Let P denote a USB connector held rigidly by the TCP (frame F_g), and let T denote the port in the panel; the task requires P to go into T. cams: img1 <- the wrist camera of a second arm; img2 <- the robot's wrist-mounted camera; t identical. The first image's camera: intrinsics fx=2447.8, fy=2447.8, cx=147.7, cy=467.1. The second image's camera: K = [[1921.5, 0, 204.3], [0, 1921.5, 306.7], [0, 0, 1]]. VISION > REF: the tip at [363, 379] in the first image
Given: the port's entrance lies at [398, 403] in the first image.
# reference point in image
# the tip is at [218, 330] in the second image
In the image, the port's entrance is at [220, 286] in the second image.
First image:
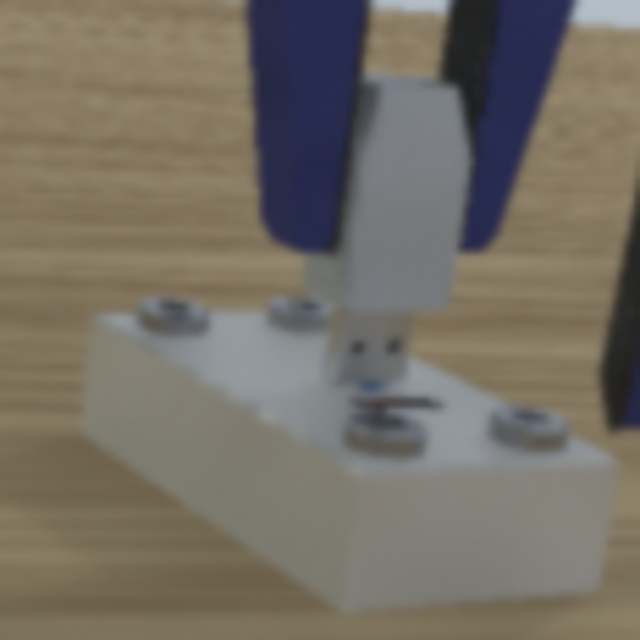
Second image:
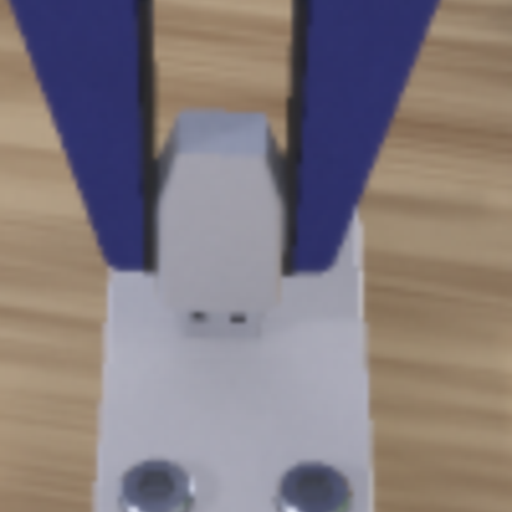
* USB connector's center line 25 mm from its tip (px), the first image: [403, 93]
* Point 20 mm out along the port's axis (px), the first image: [432, 171]
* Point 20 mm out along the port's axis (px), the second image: [222, 139]
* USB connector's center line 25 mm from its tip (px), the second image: [221, 141]
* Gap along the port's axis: 0.4 mm
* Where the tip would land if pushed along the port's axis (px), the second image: [218, 333]
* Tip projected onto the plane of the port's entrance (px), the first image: [362, 384]

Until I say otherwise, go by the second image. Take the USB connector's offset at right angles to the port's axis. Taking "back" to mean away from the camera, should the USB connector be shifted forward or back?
back

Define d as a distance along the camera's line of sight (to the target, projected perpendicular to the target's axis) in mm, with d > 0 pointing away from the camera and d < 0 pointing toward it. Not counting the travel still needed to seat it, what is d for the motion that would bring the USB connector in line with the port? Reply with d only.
5.9

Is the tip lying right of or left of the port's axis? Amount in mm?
Left, 0.1 mm

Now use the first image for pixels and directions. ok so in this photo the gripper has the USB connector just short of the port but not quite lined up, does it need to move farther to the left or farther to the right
farther to the right

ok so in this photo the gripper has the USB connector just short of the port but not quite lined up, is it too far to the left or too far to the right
too far to the left
